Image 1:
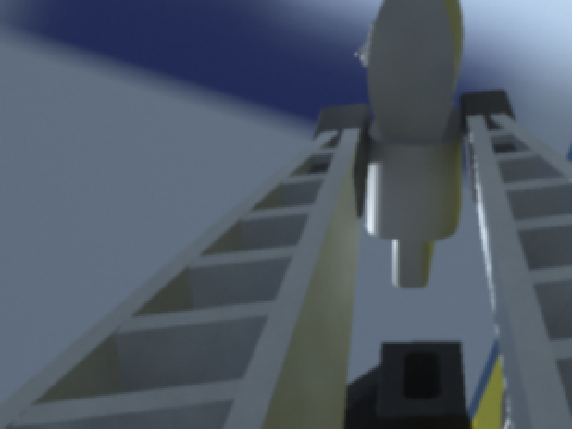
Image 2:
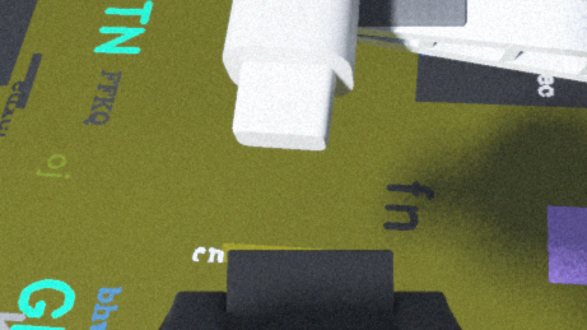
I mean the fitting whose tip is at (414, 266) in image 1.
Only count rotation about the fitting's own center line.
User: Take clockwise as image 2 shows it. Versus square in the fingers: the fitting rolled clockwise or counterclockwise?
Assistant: counterclockwise

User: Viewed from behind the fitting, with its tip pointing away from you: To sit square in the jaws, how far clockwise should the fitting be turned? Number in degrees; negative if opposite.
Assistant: -8

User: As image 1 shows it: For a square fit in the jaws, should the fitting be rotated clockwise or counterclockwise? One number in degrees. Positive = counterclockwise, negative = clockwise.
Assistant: 8

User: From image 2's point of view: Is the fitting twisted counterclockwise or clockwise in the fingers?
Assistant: counterclockwise

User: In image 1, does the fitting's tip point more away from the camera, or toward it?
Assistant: away
